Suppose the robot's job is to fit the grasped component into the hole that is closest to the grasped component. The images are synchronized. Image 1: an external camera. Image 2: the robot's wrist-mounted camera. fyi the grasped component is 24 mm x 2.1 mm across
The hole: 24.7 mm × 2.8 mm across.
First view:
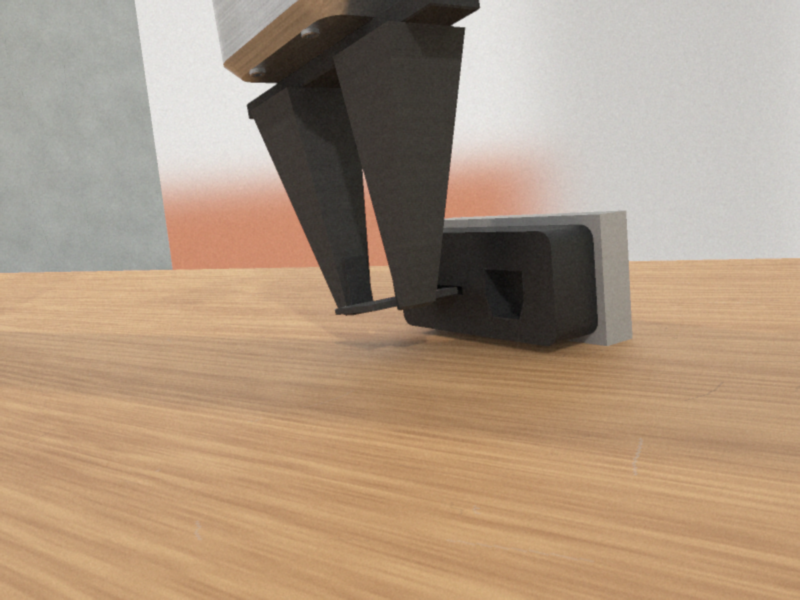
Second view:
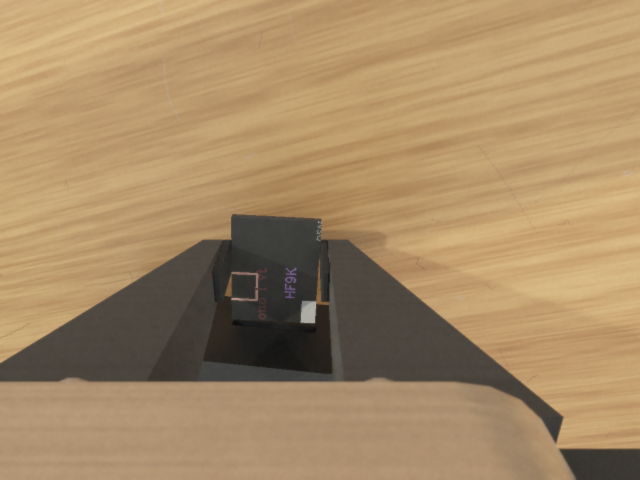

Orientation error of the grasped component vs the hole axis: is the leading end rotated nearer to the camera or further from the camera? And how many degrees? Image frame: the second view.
1 degree nearer
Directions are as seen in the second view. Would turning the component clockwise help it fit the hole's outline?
Yes.
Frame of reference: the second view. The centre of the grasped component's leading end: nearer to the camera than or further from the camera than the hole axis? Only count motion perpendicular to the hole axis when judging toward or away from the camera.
Further
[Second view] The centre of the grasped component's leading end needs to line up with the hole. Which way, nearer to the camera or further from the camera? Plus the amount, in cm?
0.11 cm nearer
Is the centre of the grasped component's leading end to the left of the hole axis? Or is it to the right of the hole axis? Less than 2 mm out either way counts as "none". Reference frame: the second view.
none
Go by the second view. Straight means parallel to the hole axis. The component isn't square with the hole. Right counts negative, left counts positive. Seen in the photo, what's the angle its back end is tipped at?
-2°
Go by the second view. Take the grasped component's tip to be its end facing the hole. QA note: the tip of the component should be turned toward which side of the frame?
Right
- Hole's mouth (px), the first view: (438, 288)
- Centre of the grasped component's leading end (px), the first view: (435, 292)
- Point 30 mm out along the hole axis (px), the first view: (362, 303)
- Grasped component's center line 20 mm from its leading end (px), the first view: (385, 303)
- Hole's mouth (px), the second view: (273, 326)
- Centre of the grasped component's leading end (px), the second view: (273, 319)
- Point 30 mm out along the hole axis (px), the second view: (273, 231)
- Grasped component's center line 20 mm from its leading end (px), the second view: (275, 258)
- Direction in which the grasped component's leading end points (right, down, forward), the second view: [-0.06, 0.92, 0.39]
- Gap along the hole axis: 0.14 cm
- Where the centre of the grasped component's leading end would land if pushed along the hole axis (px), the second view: (273, 324)
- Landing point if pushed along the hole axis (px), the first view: (439, 291)
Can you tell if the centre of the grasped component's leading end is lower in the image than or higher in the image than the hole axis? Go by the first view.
Lower
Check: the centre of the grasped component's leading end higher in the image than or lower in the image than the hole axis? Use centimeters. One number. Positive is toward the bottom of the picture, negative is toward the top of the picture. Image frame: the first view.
0.11
